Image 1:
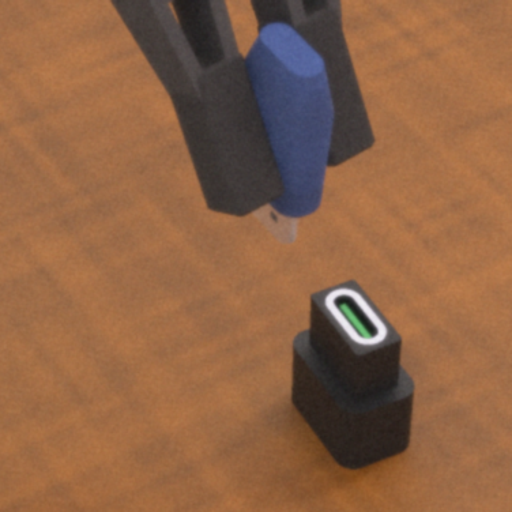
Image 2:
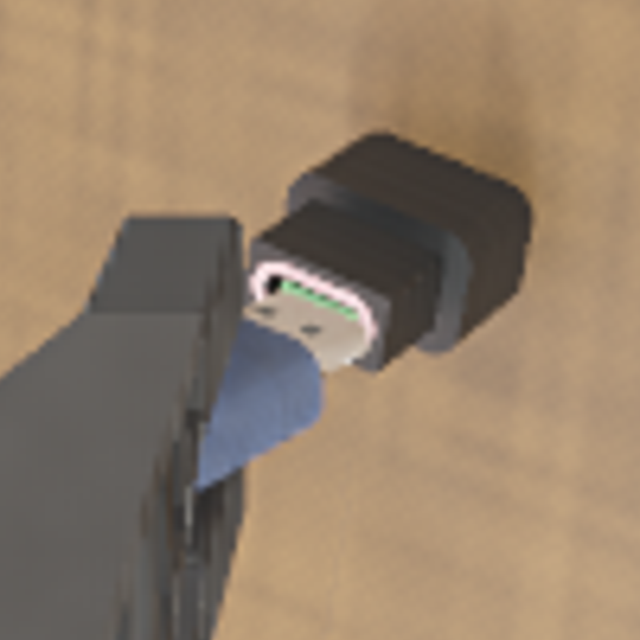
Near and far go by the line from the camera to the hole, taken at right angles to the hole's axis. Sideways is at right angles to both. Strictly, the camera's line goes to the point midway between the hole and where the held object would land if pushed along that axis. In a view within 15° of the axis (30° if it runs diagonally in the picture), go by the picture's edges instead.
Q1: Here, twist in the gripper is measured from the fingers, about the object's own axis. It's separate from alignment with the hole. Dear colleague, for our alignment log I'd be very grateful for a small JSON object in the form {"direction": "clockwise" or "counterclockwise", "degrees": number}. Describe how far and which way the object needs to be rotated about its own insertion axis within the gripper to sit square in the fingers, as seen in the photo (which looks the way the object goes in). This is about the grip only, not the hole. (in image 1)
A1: {"direction": "counterclockwise", "degrees": 3}

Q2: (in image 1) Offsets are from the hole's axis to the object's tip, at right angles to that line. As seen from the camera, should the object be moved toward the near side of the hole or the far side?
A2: near

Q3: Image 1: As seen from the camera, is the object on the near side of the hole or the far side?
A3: far

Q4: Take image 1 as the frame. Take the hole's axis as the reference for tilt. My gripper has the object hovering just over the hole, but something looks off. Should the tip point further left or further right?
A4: Further right.

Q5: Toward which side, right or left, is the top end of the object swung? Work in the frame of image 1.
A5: right

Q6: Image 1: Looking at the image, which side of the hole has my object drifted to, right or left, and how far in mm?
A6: Left, 11 mm

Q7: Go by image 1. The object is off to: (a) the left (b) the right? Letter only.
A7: a

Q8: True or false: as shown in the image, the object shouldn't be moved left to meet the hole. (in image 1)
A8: True

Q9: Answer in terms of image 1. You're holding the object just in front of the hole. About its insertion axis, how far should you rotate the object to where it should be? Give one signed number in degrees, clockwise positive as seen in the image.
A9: +8°

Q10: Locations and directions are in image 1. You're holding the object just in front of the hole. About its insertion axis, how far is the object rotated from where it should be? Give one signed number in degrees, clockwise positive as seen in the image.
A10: -8°

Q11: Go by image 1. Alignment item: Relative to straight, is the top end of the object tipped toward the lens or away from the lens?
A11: The top end is tipped 7° toward the lens.

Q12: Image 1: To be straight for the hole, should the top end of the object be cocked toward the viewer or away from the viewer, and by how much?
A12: Away from the viewer, 7°
